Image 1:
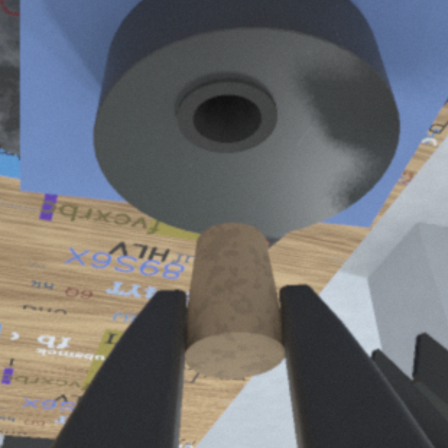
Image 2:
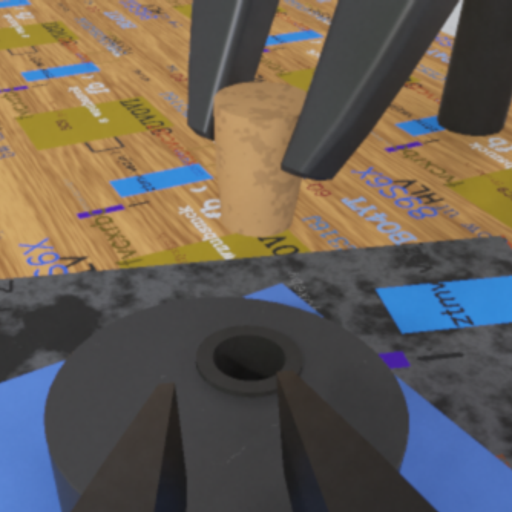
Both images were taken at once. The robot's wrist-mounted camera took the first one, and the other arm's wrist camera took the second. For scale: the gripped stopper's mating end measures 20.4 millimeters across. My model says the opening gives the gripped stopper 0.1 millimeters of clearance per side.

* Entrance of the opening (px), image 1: [227, 119]
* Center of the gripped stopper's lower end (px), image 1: [231, 243]
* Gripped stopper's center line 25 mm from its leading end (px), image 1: [234, 342]
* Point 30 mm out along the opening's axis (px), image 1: [229, 201]
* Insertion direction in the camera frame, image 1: [-0.04, -0.66, 0.75]
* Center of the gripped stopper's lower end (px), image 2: [256, 218]
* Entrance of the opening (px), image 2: [249, 357]
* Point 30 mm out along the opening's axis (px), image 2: [254, 264]
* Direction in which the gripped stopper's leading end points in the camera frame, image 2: [-0.01, 0.72, 0.69]
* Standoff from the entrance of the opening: 42.9 mm
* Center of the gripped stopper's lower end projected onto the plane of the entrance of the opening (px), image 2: [249, 357]
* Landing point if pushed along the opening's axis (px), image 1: [227, 119]
